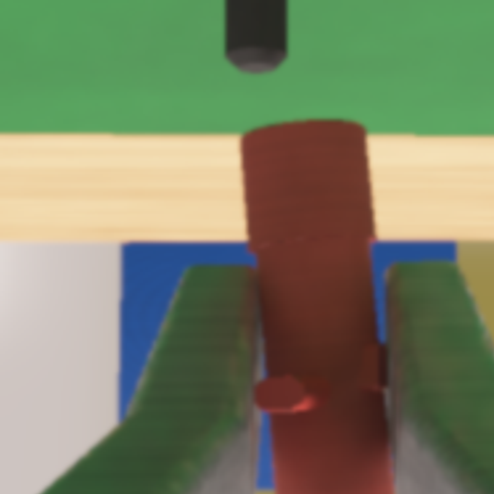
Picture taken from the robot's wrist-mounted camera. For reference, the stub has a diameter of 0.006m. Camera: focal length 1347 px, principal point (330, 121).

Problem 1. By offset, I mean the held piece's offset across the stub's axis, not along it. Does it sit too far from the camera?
No.
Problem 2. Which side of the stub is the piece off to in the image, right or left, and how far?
Right, 4 mm
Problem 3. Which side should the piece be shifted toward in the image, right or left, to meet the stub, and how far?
Left, 4 mm
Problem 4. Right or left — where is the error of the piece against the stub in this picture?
Right
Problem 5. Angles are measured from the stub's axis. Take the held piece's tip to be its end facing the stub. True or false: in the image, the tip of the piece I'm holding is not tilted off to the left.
False
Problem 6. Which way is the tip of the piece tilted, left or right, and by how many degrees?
Left, 4 degrees
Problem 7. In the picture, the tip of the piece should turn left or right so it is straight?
right
